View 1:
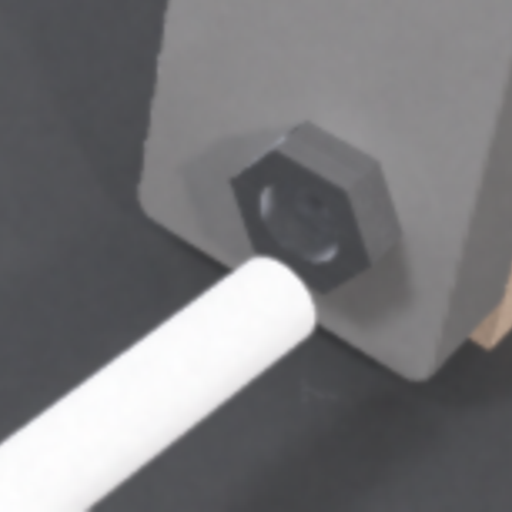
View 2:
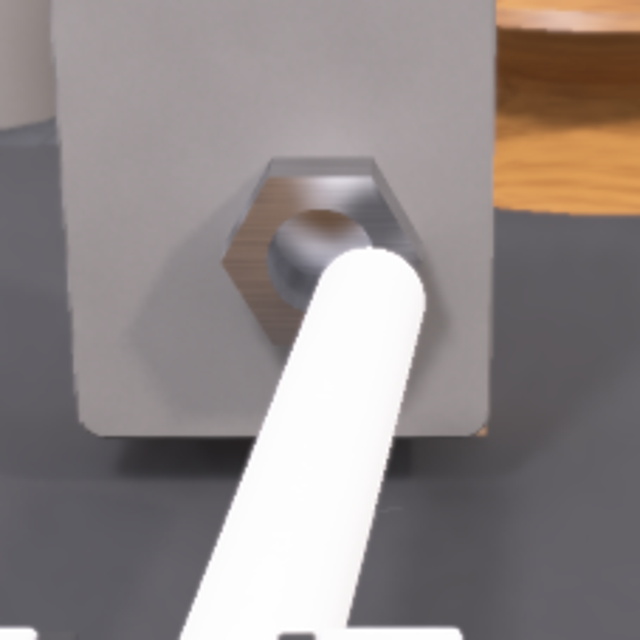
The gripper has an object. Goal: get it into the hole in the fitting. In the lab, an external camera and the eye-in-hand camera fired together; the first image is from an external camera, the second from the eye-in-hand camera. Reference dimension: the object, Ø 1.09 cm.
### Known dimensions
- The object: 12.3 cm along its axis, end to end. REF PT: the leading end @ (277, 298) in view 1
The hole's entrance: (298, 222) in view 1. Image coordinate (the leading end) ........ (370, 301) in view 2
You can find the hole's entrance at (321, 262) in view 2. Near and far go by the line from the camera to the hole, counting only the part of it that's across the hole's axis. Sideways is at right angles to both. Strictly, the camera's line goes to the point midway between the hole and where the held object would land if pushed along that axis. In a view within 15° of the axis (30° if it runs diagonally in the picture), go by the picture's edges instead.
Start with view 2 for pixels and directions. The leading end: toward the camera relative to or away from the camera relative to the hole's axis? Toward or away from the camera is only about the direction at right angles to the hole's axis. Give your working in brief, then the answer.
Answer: View 2: leading end at (370, 301), hole at (321, 262)
View 1: leading end at (277, 298), hole at (298, 222)
Let g be the gap along the axis, d the offset away from view 2's camera, and s the offset to the right in view 2
s ≈ 5.4 mm
In view 2 it looks 3.2 mm out along the axis: 0.3 g + 0.95 d - 0.03 s = 3.2
In view 1 it looks 8.5 mm out along the axis: 0.75 g + 0.63 d - 0.21 s = 8.5
Solving: g = 13.4 mm, d = -0.7 mm
=> Toward
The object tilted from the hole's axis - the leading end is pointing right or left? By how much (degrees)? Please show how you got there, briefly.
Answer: Leading end at (370, 301)
50 mm back along its center line: (310, 490)
If it were straight, that would be at (358, 494)
The difference has a component of 48.7 px left
At about 12.26 px/mm, that's 48.7 / 12.26 = 4.0 mm
Its rear end leans asin(4.0 / 50) = 5° that way, so its leading end points right
=> Right, 5°
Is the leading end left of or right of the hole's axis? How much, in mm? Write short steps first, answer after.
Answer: Leading end at (370, 301), hole at (321, 262)
Gap along the axis ≈ 13.5 mm
Pushed straight in, it lands at (372, 261)
Its miss has a component of 51.2 px right
Scale that way ≈ 9.46 px/mm
Offset = 51.2 / 9.46 = 5.4 mm
=> Right, 5.4 mm
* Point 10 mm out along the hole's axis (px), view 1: (255, 262)
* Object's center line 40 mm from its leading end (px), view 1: (59, 465)
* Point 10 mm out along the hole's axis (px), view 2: (317, 291)
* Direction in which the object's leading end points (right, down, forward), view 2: [0.08, -0.44, 0.90]
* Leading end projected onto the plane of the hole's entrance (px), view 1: (336, 243)
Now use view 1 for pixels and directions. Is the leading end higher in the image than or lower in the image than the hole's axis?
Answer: Lower
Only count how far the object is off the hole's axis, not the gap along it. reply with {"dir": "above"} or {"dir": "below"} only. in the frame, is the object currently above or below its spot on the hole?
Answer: {"dir": "below"}
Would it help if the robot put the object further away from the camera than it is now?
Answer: Yes
